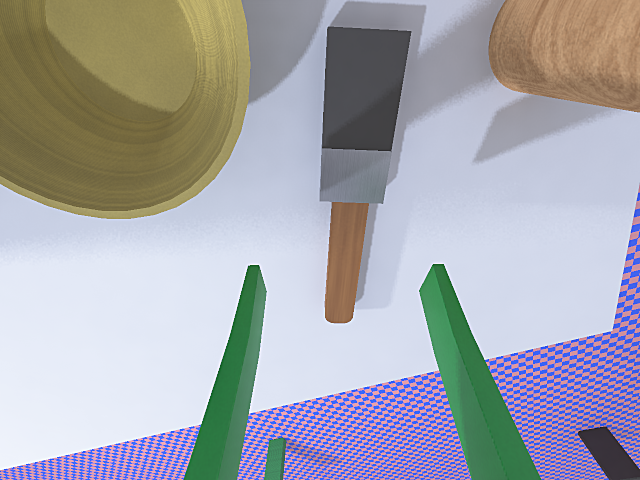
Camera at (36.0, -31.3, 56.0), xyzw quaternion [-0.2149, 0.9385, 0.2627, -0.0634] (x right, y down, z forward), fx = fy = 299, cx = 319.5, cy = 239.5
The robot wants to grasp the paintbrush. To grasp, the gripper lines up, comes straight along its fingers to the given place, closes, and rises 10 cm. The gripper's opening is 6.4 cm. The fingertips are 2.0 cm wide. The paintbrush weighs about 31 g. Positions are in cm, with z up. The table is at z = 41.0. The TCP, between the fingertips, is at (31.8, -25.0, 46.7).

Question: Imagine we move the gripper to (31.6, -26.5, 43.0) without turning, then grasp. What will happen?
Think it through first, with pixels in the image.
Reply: Open fingertips: (291, 211) and (424, 210)
Their height above the table: 2.0 cm
Way in: clear.
Between the pads: nothing. They close 0.5 cm short of it.
Answer: The fingers miss it, and close on air.

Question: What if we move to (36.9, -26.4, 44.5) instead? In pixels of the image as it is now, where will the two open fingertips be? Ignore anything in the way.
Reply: (163, 175) and (325, 174)

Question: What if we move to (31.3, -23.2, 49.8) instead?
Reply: (244, 382) and (433, 381)

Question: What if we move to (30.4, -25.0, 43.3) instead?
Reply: (301, 246) and (428, 246)

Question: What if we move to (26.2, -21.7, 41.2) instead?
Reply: (340, 291) and (439, 291)

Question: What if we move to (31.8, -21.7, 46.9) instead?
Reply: (236, 335) and (380, 334)

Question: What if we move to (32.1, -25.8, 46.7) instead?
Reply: (264, 262) and (432, 261)

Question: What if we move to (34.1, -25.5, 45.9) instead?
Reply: (216, 239) and (378, 238)
